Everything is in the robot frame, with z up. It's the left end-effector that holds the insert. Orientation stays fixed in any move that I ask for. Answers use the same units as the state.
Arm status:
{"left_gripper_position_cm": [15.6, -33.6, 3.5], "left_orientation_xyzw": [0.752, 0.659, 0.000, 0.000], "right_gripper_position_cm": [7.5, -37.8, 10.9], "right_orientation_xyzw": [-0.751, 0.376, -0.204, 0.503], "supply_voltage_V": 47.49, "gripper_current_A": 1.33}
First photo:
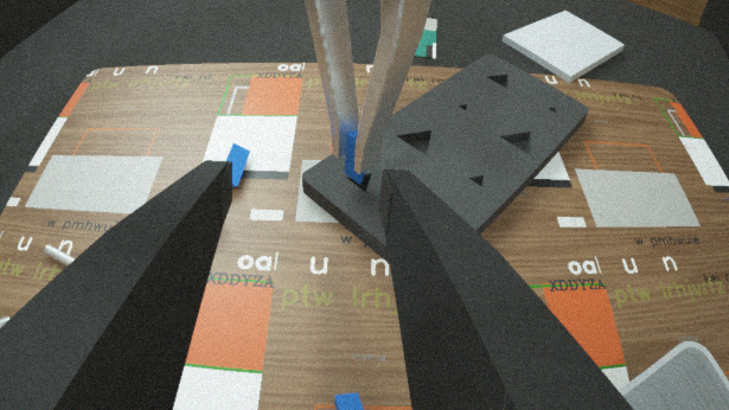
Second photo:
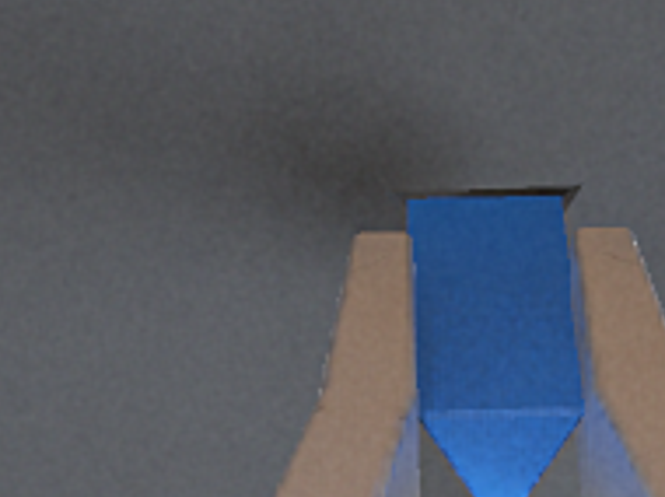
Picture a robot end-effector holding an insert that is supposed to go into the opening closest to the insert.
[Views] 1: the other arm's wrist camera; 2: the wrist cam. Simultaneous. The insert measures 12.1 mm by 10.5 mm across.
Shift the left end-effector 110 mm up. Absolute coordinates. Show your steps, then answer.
Now at [15.6, -33.6, 3.5]
Move by [0.0, 0.0, 11.0]
x: 15.6 + 0.0 = 15.6
y: -33.6 + 0.0 = -33.6
z: 3.5 + 11.0 = 14.5
=> [15.6, -33.6, 14.5]
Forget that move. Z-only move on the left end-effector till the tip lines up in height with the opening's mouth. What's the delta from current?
[0.0, 0.0, -0.7]
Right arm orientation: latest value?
[-0.751, 0.376, -0.204, 0.503]
